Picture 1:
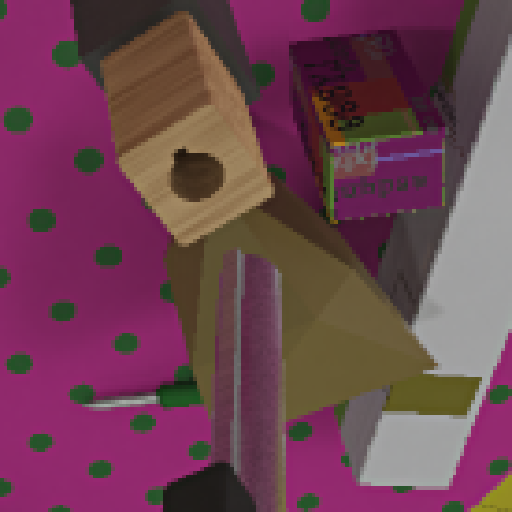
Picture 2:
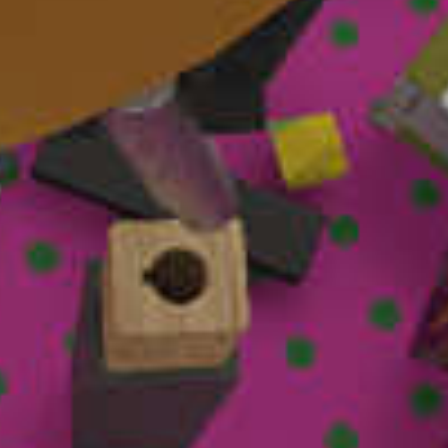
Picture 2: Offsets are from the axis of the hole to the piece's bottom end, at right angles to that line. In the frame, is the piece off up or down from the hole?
up
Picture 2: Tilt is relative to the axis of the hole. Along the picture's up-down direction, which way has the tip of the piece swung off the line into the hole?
Upward
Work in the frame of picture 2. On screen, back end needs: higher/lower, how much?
Higher, 6°
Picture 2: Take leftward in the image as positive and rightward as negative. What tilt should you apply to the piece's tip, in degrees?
11°
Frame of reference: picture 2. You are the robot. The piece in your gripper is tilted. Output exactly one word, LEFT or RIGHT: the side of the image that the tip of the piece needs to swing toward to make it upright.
LEFT
